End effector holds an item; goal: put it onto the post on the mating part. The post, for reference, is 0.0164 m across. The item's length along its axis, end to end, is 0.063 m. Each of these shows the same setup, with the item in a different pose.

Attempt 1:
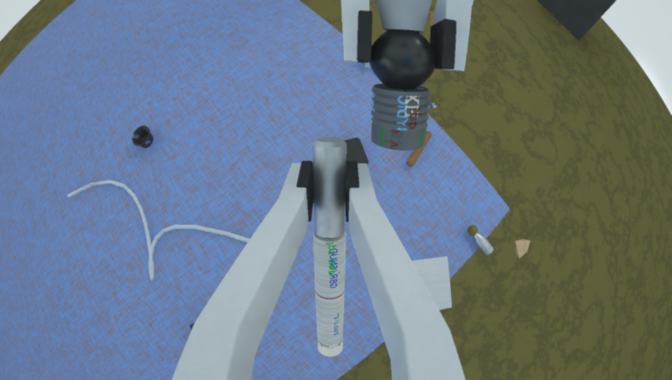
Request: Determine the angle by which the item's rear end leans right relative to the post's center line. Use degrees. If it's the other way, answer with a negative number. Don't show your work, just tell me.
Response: 0
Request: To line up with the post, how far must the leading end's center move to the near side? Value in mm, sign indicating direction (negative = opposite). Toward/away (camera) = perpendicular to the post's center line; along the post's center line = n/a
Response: -5
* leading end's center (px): (398,140)
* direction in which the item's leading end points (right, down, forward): [0.01, 0.87, 0.49]

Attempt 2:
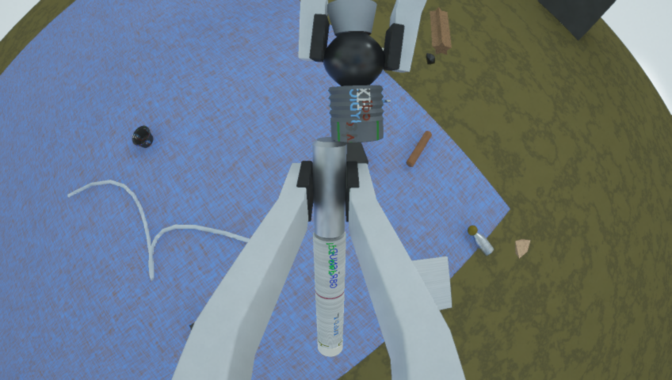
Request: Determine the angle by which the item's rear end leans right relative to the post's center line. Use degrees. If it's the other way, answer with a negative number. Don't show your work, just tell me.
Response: -3
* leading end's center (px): (357,138)
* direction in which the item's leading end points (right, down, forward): [0.05, 0.94, 0.33]
